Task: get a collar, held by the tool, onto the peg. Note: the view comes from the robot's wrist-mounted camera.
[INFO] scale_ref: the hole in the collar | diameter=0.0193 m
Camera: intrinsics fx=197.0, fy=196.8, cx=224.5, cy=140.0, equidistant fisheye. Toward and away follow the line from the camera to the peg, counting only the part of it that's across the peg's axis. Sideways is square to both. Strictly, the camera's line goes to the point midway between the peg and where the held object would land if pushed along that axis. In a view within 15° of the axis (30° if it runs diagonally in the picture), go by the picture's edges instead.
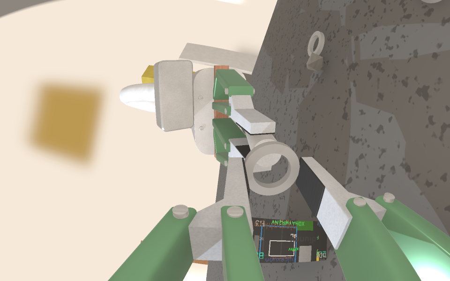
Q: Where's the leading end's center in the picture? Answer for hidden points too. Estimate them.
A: [270, 167]

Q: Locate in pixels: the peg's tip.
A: [267, 153]

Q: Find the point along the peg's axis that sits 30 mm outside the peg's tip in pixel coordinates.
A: [280, 181]

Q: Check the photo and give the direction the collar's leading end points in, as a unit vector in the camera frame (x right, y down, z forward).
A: [0.00, -0.33, 0.95]

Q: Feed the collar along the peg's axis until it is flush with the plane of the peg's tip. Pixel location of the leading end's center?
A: [267, 160]

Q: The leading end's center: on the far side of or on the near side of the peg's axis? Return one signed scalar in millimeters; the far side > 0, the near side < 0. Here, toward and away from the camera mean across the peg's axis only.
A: 4

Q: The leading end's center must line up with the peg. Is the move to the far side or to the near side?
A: near side
